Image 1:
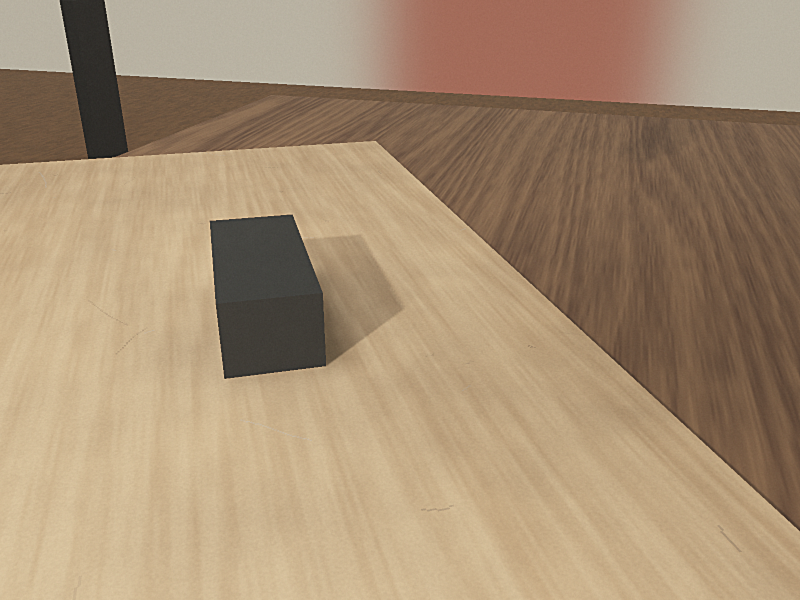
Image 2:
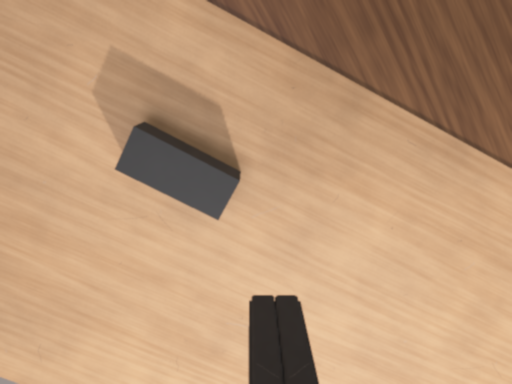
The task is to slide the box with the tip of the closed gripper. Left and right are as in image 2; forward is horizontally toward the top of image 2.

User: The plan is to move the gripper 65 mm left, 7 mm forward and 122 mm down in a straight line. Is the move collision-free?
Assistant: No.
